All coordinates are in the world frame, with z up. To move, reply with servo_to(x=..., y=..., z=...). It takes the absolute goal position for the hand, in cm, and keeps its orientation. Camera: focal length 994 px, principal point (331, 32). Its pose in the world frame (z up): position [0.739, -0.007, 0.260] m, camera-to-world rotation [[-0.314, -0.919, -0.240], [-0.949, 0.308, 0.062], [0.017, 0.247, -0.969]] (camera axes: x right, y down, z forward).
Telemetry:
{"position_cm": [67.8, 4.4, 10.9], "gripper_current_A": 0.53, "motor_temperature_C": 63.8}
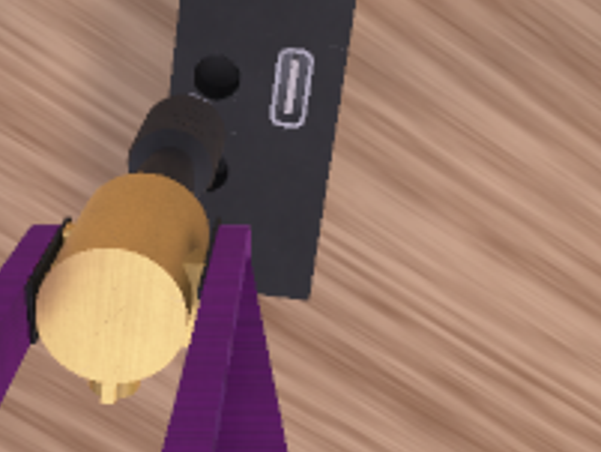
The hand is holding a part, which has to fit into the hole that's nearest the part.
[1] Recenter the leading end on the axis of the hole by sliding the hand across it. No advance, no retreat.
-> servo_to(x=67.9, y=4.0, z=10.9)
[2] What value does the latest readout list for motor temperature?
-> 63.8 C
